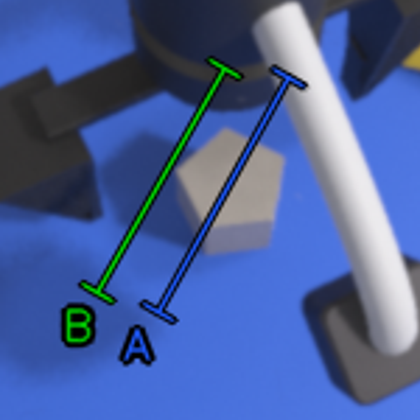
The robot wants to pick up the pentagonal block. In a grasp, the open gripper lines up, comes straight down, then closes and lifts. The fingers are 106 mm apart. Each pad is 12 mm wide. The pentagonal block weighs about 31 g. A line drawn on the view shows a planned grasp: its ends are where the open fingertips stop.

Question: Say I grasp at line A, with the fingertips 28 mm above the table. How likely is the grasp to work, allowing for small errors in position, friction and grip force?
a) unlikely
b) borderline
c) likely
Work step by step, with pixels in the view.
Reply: Open fingertips: (158, 312) and (288, 77)
Way in: clear.
The fingers overlap it by 4 mm from their tips.
Width at the pads: 38 mm
Once gripped, the pads press on it head-on.
Weight: about 31 g
Center of mass: (232, 195), 1 mm horizontally from the middle of where it's gripped
The pads can hold that.
Answer: c
